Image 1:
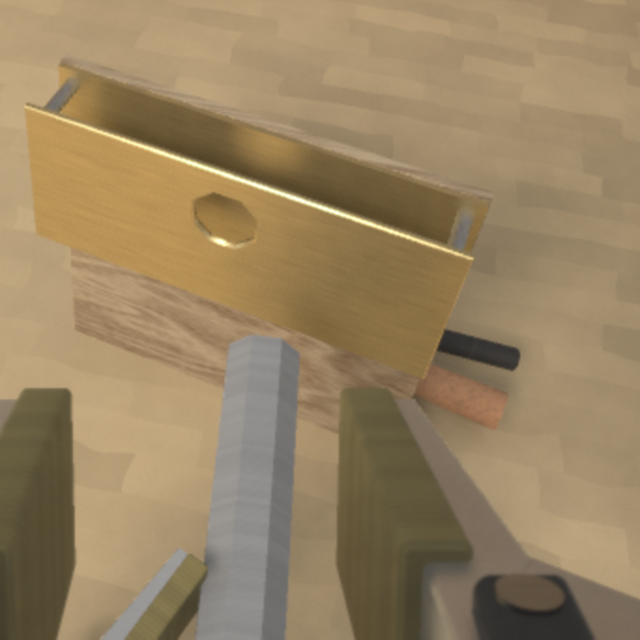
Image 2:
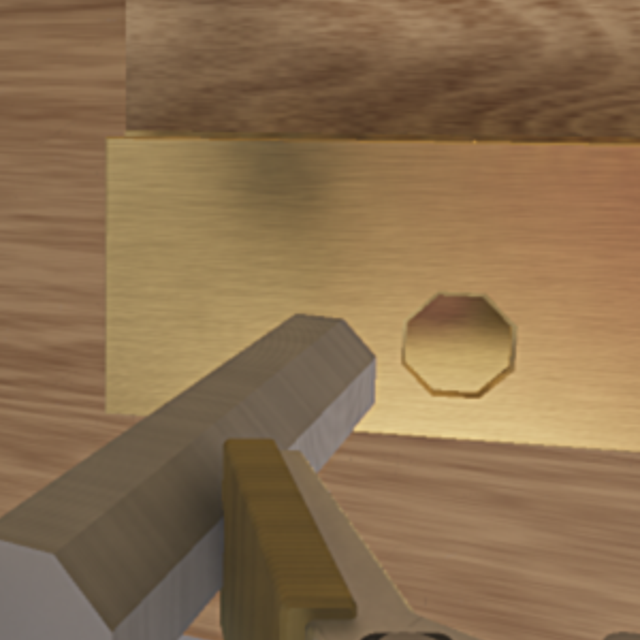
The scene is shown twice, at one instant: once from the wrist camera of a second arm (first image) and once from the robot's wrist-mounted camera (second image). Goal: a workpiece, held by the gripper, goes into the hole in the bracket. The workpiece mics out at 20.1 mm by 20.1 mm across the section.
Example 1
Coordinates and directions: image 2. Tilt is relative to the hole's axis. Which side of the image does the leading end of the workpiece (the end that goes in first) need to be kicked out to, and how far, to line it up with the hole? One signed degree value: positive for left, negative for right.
16°
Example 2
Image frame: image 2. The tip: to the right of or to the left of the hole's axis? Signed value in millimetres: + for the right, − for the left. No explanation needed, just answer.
-28.4
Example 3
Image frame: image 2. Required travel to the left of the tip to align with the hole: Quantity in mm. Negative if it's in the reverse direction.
-28.4
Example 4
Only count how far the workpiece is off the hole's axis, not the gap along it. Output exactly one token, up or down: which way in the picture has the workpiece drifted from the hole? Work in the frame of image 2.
up
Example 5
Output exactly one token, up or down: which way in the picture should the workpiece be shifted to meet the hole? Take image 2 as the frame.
down
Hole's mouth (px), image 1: [224, 221]
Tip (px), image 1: [263, 357]
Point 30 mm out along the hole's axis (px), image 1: [186, 289]
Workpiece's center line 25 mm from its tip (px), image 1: [256, 434]
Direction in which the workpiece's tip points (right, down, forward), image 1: [0.11, -0.71, 0.70]
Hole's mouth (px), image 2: [458, 345]
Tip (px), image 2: [317, 371]
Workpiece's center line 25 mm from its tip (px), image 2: [269, 415]
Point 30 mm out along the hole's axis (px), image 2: [480, 389]
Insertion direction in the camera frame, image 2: [0.22, -0.16, 0.96]
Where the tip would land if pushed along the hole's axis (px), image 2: [318, 317]
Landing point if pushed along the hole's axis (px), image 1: [307, 260]
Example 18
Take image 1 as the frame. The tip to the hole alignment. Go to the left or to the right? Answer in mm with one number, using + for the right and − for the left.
-28.7
